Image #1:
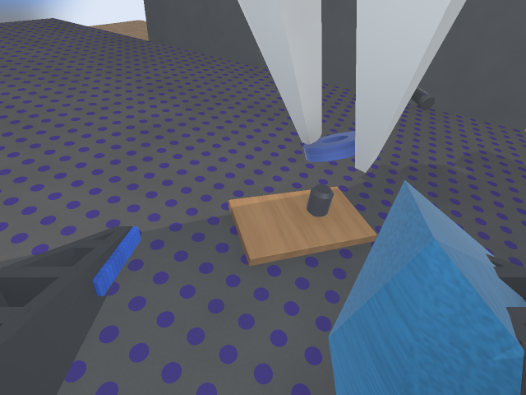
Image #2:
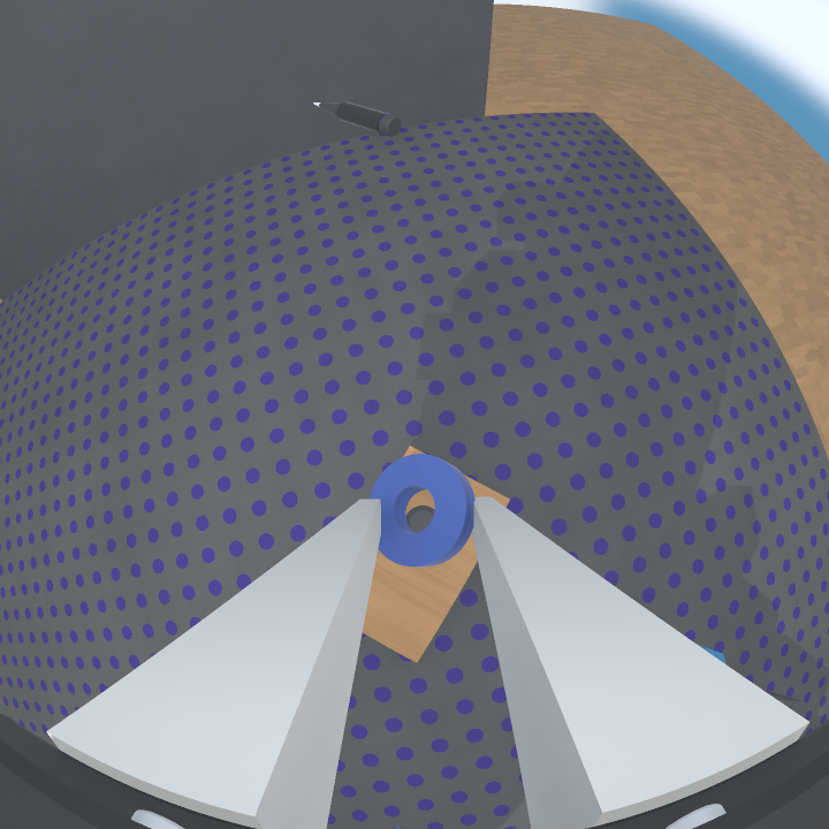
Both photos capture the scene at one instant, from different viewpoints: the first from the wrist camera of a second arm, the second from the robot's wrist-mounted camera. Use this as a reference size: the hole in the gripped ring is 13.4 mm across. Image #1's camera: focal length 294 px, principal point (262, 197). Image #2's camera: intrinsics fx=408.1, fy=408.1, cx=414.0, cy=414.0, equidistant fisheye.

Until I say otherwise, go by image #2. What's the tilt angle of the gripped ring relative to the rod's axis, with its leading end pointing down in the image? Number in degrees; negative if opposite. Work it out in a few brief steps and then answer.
Leading end at (425, 512)
10 mm back along its center line: (407, 507)
If it were straight, that would be at (425, 508)
The difference has a component of 1.2 px up in the image
At about 3.7 px/mm, that's 1.2 / 3.7 = 0.3 mm
Its tail end leans asin(0.3 / 10) = 2° that way, so its leading end points down in the image
Final answer: +2
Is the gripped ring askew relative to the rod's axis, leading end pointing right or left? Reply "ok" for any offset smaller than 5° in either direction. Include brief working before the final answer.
Leading end at (425, 512)
10 mm back along its center line: (407, 507)
If it were straight, that would be at (425, 508)
The difference has a component of 17.8 px left
At about 3.75 px/mm, that's 17.8 / 3.75 = 4.7 mm
Its tail end leans asin(4.7 / 10) = 28° that way, so its leading end points right
Final answer: Right
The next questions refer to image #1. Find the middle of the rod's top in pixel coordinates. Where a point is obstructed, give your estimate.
(323, 188)
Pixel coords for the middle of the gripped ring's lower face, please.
(336, 152)
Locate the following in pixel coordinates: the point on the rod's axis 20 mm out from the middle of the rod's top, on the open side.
(332, 157)
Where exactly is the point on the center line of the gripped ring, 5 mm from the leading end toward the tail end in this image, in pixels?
(335, 143)
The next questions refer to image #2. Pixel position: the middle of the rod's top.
(422, 523)
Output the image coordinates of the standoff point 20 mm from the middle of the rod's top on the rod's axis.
(421, 517)
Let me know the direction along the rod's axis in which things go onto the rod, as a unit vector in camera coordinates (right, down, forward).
[0.04, 0.34, 0.94]
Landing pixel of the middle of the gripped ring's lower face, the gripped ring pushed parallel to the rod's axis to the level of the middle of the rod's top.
(426, 519)
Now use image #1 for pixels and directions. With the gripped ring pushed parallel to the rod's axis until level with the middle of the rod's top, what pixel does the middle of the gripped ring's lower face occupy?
(326, 189)
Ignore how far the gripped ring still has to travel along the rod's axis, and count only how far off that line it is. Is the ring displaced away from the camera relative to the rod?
Yes
